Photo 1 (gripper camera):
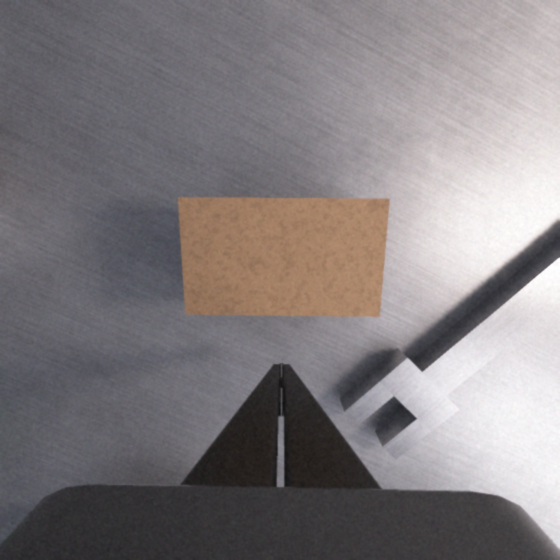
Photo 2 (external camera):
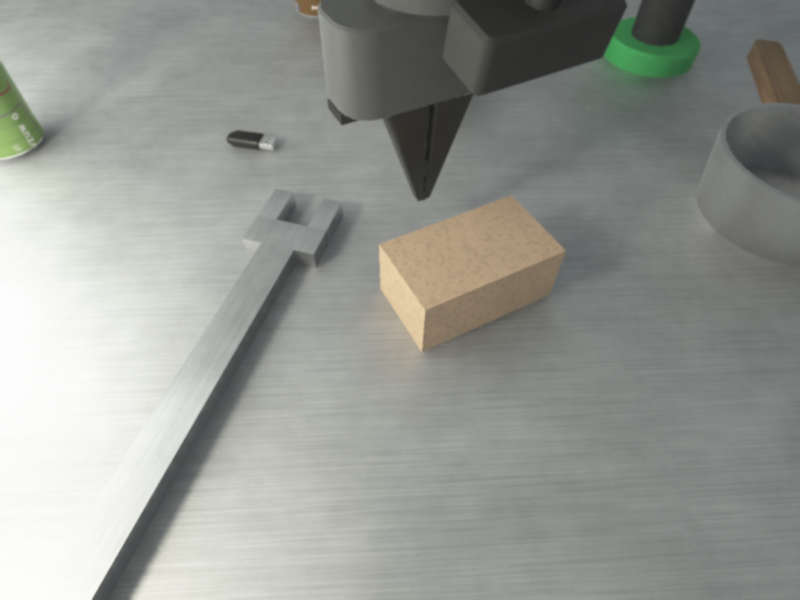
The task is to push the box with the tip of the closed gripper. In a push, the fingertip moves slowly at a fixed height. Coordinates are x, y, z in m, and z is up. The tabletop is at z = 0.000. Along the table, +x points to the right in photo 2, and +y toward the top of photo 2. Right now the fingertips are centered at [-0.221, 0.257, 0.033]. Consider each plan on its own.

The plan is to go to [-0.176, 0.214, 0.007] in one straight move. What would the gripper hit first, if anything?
The box

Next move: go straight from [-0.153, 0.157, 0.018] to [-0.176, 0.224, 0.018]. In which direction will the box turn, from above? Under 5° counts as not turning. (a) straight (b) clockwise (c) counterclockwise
c

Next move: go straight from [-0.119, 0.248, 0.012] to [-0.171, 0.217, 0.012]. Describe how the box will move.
It slides along with almost no turn.

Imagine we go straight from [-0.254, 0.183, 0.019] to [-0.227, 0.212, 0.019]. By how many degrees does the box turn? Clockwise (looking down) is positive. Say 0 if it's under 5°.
20

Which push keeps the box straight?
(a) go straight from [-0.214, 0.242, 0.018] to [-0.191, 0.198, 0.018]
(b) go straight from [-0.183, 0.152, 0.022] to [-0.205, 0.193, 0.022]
(a)

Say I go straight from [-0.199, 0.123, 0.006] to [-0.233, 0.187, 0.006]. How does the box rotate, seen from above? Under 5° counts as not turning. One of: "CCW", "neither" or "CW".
CW

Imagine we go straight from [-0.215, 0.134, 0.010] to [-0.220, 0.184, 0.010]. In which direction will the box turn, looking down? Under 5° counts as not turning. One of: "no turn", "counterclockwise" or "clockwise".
clockwise

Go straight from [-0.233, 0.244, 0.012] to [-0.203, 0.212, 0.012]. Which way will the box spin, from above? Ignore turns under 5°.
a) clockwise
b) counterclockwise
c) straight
c

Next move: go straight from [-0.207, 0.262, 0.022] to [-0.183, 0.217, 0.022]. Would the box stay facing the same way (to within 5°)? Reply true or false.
false

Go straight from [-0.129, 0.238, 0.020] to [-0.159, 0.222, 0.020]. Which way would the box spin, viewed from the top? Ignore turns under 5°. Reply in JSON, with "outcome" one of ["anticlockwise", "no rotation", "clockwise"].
{"outcome": "no rotation"}

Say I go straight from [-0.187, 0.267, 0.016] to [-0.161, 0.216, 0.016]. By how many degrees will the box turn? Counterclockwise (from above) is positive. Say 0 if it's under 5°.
-30

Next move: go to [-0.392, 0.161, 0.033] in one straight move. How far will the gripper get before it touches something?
All the way

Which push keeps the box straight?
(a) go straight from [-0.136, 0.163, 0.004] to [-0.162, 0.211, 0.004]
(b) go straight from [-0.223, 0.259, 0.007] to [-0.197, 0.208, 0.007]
(b)

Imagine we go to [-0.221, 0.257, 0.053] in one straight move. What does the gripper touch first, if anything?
Nothing
